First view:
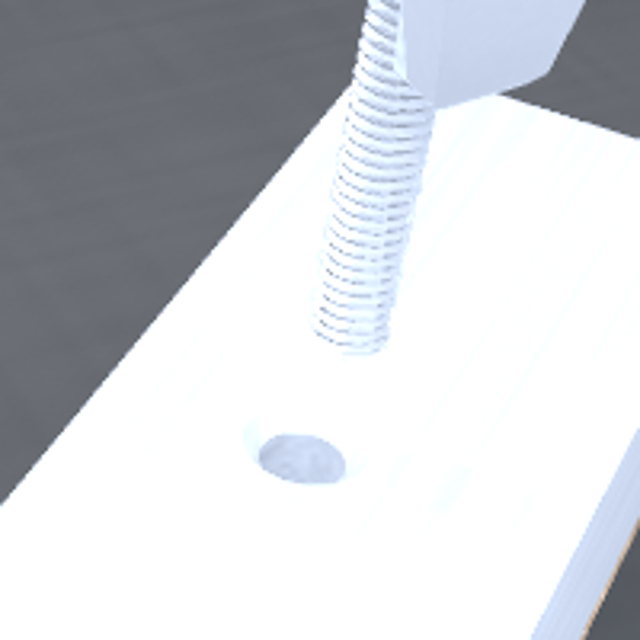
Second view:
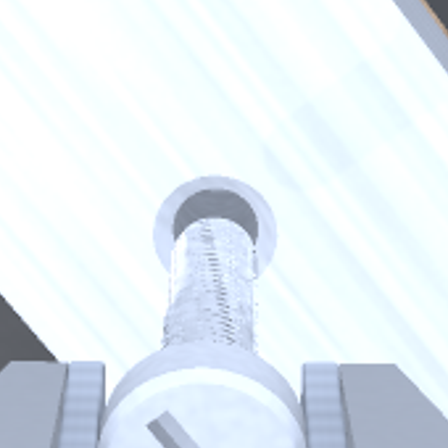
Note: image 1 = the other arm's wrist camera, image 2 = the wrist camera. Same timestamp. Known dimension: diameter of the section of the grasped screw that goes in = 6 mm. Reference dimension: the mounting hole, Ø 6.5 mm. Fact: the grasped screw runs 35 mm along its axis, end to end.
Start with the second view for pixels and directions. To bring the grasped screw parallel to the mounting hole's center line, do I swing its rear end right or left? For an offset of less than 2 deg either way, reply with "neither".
neither
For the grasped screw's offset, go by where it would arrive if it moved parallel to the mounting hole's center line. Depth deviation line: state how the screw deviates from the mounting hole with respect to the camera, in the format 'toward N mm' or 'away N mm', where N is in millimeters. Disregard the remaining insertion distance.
toward 1.6 mm
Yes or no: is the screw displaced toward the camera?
Yes
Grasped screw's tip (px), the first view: [345, 338]
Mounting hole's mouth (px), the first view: [305, 444]
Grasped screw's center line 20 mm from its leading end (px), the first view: [396, 88]
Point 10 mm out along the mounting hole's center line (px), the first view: [327, 332]
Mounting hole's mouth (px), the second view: [215, 235]
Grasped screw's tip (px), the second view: [214, 255]
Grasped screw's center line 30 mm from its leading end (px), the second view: [204, 432]
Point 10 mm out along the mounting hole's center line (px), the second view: [212, 280]
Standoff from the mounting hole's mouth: 0.0092 m
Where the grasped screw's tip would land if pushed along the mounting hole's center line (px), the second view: [216, 215]
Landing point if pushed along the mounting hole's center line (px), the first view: [324, 441]
